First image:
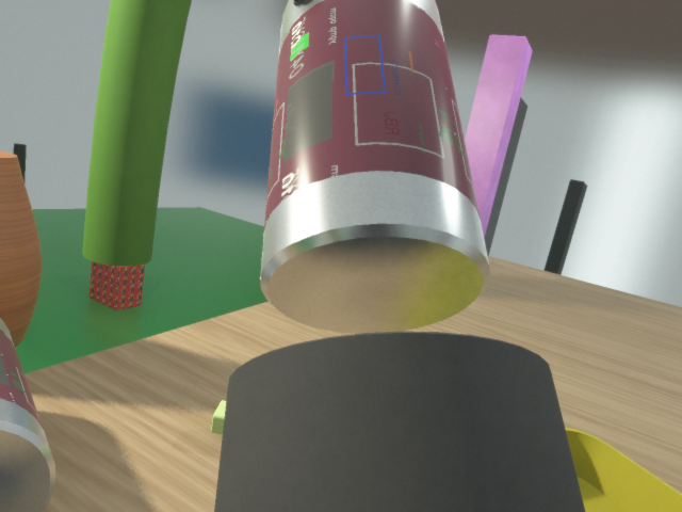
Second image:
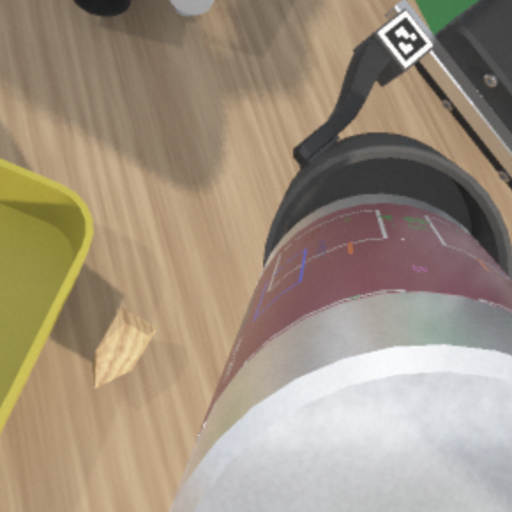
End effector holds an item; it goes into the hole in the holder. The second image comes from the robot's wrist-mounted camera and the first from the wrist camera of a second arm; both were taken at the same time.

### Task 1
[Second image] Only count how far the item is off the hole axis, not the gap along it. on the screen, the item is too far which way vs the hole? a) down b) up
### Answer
a
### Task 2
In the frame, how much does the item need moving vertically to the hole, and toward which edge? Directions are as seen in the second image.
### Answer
4.7 mm, toward the top edge
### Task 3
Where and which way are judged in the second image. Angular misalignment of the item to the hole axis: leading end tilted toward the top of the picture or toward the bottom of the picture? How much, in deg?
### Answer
0 degrees
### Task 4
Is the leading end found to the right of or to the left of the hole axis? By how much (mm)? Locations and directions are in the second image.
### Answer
left, 4.3 mm
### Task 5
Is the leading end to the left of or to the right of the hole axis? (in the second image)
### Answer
left
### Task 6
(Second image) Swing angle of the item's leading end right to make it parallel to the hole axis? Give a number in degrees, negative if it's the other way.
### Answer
0
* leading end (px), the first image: x=374, y=294
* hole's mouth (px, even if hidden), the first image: x=385, y=388
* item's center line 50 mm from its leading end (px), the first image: x=366, y=153
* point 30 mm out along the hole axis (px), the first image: x=378, y=271
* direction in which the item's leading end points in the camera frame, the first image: [0.01, 0.86, -0.51]
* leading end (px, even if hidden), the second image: x=377, y=316
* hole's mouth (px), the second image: x=388, y=270
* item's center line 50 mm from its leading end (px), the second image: x=393, y=401
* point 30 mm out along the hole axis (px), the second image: x=397, y=301
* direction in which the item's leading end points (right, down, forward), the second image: [0.00, -0.01, 1.00]
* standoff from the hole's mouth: 26.5 mm
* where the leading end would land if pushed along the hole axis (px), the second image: x=372, y=287
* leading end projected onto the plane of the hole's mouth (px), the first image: x=379, y=395
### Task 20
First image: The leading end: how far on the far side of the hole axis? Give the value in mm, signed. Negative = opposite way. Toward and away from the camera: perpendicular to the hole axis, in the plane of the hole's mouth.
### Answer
6.2
